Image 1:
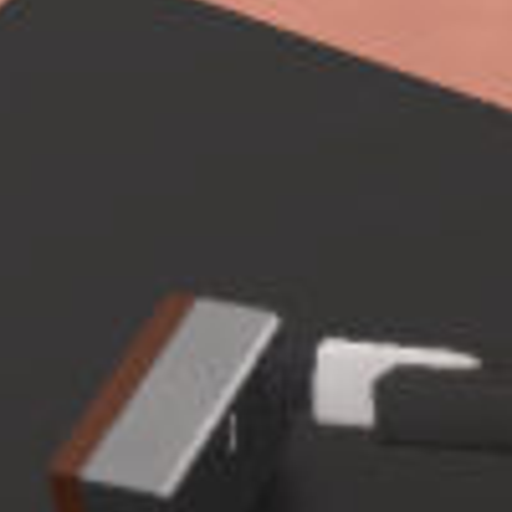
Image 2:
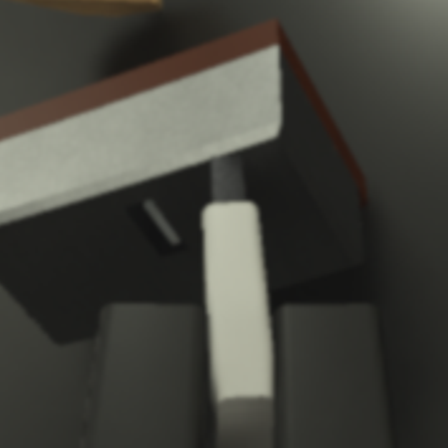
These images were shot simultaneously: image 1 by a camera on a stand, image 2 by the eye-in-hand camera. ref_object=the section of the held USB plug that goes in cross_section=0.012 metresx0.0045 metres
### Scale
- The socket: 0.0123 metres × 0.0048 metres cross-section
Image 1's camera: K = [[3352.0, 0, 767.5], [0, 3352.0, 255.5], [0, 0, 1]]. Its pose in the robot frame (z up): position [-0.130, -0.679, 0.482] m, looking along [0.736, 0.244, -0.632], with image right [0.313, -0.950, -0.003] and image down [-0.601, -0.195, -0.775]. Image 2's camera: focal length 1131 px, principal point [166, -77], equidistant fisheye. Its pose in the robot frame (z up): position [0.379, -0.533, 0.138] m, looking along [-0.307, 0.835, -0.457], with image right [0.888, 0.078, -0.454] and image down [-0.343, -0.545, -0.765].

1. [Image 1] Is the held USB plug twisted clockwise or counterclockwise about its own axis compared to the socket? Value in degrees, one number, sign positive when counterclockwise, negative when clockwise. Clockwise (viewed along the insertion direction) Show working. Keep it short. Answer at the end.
Across its leading end, its midline runs from [264, 403] to [265, 346]
Matched to the socket, that would run from [268, 397] to [260, 352]
So it's rolled about 25° clockwise
Final answer: -25

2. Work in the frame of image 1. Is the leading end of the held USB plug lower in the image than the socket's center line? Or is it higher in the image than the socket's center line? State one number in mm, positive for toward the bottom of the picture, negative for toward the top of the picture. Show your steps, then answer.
Leading end at [264, 375], socket at [236, 435]
Gap along the axis ≈ 0.7 mm
Pushed straight in, it lands at [261, 374]
Its miss has a component of 65.1 px toward the top of the picture
Scale that way ≈ 4.95 px/mm
Offset = 65.1 / 4.95 = 13.2 mm
Final answer: -13.2

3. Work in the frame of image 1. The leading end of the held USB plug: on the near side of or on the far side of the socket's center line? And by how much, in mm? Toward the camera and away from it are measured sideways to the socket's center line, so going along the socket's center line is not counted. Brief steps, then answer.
Image 1: leading end at [264, 375], socket at [236, 435]
Image 2: leading end at [226, 186], socket at [156, 229]
Let g be the gap along the axis, d the offset away from image 1's camera, and s the offset downward in image 1
s ≈ -13.1 mm
In image 1 it looks 2.9 mm out along the axis: 0.93 g + 0.36 d = 2.9
In image 2 it looks 9.4 mm across the axis (right is positive): 0.97 d - 0.25 s = 9.4
Solving: g = 0.7 mm, d = 6.3 mm
Final answer: 6.3 mm to the far side

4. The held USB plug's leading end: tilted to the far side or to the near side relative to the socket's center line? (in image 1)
Near side

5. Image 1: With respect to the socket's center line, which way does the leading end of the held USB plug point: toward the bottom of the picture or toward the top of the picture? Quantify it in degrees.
5° down
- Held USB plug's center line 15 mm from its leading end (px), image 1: [335, 382]
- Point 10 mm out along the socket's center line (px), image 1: [282, 445]
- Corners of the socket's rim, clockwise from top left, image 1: [238, 405], [244, 450], [235, 466], [228, 420]
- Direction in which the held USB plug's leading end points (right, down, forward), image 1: [-0.98, -0.09, 0.18]
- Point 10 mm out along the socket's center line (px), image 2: [152, 279]
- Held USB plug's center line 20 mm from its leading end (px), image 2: [233, 286]
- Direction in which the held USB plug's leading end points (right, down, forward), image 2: [-0.01, -0.47, 0.88]
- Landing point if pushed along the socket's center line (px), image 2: [226, 182]
